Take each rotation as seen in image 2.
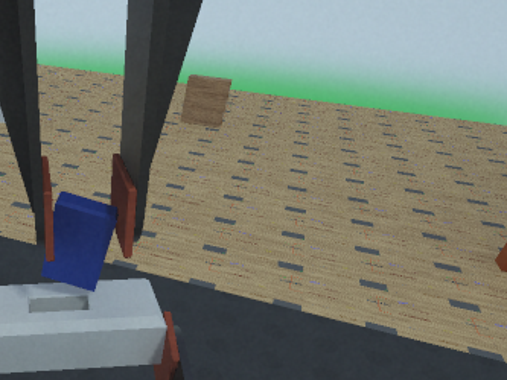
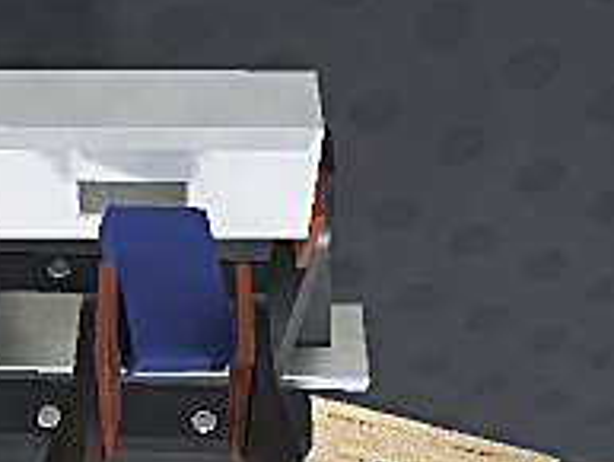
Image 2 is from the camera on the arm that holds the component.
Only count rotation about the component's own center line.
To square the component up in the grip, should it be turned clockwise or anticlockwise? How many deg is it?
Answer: Anticlockwise, 17.9°

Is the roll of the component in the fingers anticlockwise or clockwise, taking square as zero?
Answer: Clockwise
